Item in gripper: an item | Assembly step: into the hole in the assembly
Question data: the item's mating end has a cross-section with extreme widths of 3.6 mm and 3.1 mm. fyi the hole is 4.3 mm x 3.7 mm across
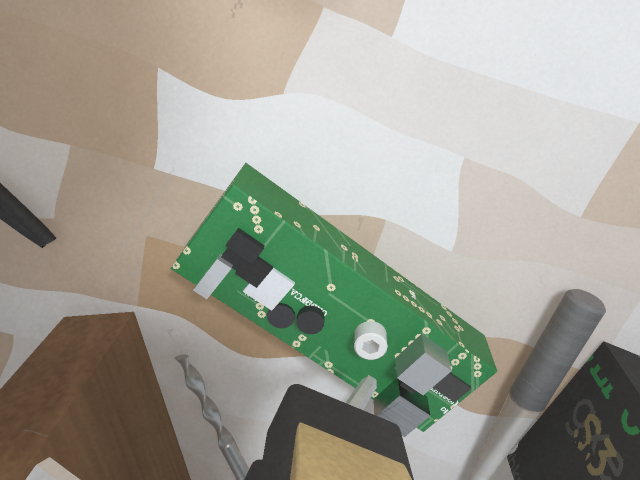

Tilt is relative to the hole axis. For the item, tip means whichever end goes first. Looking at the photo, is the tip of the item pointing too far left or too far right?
It's pointing too far right.

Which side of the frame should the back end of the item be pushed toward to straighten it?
Right

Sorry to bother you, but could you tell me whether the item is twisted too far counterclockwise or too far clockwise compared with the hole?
Counterclockwise

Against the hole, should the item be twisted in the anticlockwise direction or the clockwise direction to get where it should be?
clockwise

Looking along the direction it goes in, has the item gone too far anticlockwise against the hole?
Yes

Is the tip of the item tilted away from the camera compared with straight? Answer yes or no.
yes

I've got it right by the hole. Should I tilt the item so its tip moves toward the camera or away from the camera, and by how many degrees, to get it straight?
Tip toward the camera, 22.9°

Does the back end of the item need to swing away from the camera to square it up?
Yes
